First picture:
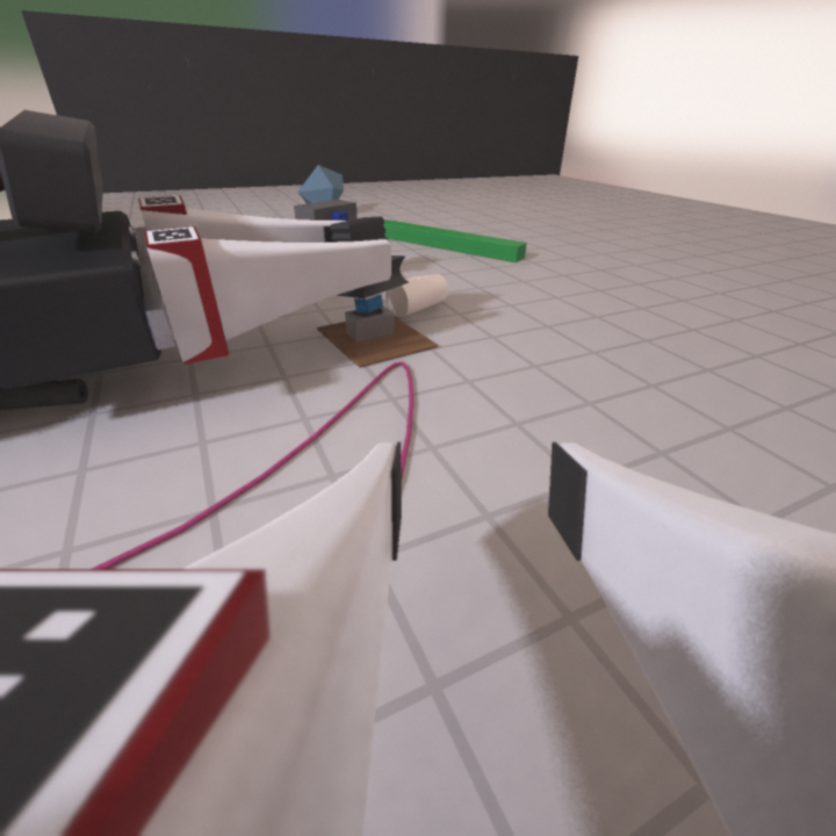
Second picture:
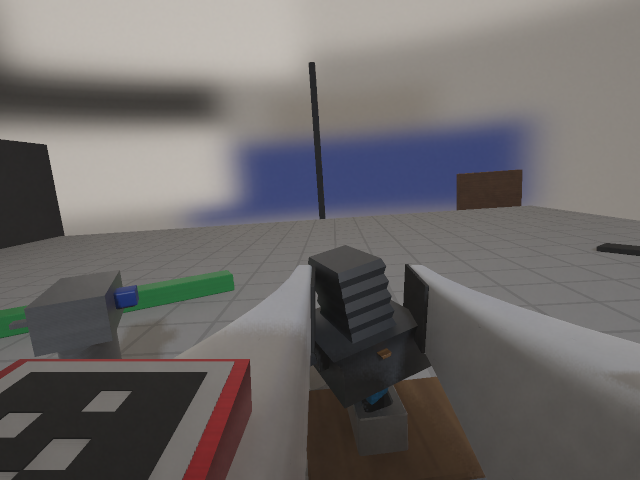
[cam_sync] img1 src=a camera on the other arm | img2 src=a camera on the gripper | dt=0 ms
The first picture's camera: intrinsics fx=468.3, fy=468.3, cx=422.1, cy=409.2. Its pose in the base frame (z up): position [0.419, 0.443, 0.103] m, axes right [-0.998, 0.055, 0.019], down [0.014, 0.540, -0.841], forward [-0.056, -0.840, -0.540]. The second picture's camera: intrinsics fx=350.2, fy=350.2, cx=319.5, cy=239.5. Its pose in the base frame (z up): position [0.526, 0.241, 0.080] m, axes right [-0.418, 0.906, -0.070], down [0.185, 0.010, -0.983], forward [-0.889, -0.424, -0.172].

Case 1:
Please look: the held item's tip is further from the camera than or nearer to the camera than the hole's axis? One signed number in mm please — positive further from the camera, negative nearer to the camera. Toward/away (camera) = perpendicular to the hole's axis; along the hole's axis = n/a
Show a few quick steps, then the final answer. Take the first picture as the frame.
The first picture: leading end at [371, 308], hole at [369, 312]
The second picture: leading end at [369, 386], hole at [373, 393]
Let g be the gap along the axis, d the offset away from the first picture's camera, and s the offset to the right in the first picture
s ≈ 1.2 mm
In the first picture it looks 1.8 mm out along the axis: 0.93 g + 0.36 d = 1.8
In the second picture it looks -1.1 mm across the axis (right is positive): -0.97 d + 0.25 s = -1.1
Solving: g = 1.4 mm, d = 1.4 mm
So: 1.4
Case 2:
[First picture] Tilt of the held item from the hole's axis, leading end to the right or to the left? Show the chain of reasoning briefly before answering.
Leading end at [371, 308]
30 mm back along its center line: [361, 248]
If it were straight, that would be at [369, 249]
The difference has a component of 7.4 px to the left
At about 2.07 px/mm, that's 7.4 / 2.07 = 3.6 mm
Its tail end leans asin(3.6 / 30) = 7° that way, so its leading end points to the right
So: right
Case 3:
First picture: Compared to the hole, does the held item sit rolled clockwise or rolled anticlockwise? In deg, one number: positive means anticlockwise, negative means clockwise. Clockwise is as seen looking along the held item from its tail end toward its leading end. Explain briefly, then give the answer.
Across its leading end, its midline runs from [361, 312] to [381, 305]
Matched to the hole, that would run from [359, 311] to [383, 305]
So it's rolled about 17° anticlockwise
So: 17
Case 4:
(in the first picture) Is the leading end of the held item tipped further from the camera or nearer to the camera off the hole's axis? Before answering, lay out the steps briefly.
If it were straight, the held item would be seen about 69° from end-on
It's seen about 76° from end-on
Its tail end leans 76 - 69 = 7° further from the camera, so its leading end points nearer to the camera
So: nearer
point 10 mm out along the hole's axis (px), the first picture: [368, 293]
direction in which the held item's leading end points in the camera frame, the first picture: [0.11, 0.88, 0.45]
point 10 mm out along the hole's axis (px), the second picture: [372, 363]
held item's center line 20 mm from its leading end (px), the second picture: [357, 329]
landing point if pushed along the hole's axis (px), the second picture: [369, 390]
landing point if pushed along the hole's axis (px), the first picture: [371, 311]
